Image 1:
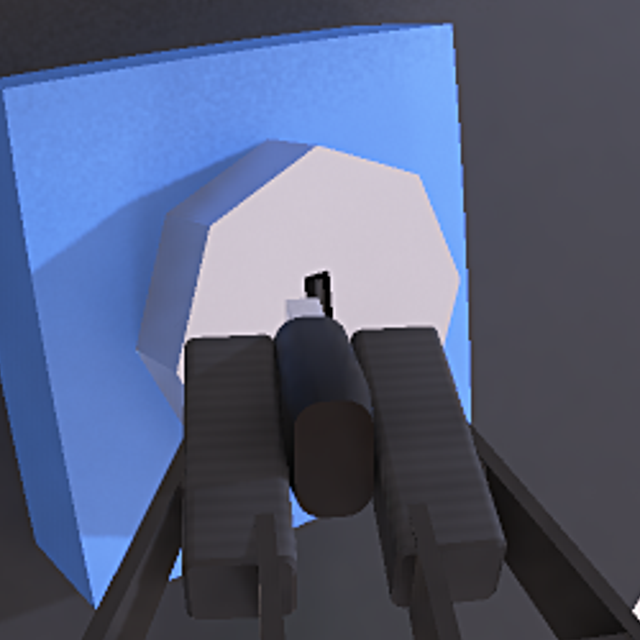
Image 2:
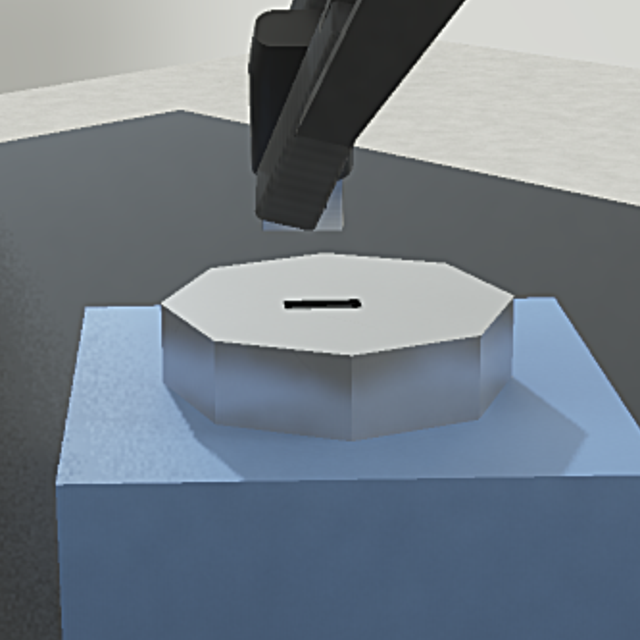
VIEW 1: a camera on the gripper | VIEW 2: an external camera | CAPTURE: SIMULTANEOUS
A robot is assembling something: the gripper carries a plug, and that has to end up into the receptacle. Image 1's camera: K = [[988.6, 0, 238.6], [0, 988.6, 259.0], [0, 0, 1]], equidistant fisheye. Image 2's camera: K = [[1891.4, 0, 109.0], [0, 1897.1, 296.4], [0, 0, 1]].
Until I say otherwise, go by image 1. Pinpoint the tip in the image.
(302, 341)

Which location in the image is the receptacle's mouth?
(319, 311)

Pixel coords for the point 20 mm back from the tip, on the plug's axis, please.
(317, 396)

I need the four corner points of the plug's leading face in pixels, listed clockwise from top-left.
(284, 299), (318, 297), (320, 382), (287, 383)

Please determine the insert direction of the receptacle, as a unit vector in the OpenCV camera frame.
[-0.53, -0.17, 0.83]

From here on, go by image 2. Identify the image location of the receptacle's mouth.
(322, 304)

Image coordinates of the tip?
(302, 221)

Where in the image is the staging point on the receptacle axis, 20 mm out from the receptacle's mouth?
(322, 182)

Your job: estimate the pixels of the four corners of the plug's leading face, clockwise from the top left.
(262, 210), (342, 210), (342, 232), (262, 231)

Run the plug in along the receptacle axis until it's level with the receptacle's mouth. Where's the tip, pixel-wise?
(302, 334)

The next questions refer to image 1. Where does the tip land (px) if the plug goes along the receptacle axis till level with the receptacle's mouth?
(232, 312)

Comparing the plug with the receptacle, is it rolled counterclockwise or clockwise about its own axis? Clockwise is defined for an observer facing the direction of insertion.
clockwise

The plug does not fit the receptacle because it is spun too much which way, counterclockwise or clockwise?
clockwise

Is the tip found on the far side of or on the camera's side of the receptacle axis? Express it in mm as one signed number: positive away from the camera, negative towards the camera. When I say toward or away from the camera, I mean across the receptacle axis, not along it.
-15.6

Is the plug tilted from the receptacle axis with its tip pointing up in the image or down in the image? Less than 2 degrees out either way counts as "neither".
up

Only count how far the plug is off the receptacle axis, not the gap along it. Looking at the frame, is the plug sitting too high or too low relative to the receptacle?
Too low

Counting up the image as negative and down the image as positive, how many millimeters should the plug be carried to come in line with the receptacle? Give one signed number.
-5.0 mm

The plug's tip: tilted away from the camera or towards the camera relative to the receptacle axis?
away

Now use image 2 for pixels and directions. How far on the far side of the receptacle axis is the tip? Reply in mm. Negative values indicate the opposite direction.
-16.0

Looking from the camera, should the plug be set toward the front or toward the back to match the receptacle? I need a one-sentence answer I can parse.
It should be set toward the back.
